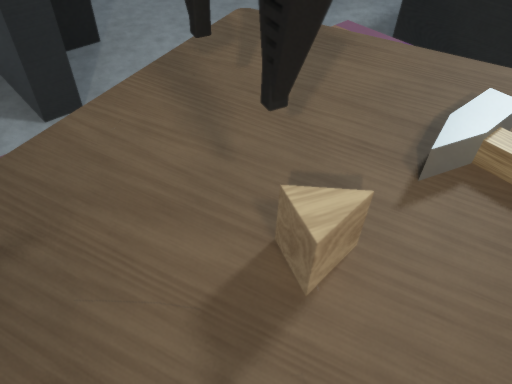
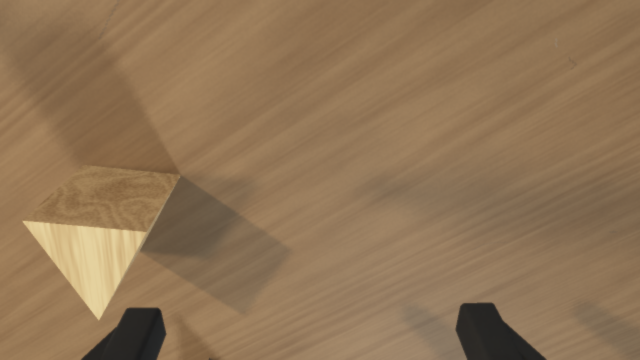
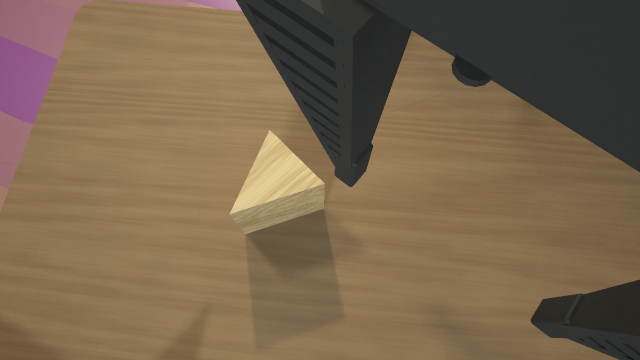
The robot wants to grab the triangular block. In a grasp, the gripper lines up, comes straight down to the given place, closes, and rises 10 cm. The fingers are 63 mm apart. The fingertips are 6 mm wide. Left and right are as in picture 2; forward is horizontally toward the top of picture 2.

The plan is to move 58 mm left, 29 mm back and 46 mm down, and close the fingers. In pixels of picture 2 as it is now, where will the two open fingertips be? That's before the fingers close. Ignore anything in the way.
[47, 285] and [233, 282]

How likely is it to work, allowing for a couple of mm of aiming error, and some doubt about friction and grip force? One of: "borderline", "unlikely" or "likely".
likely
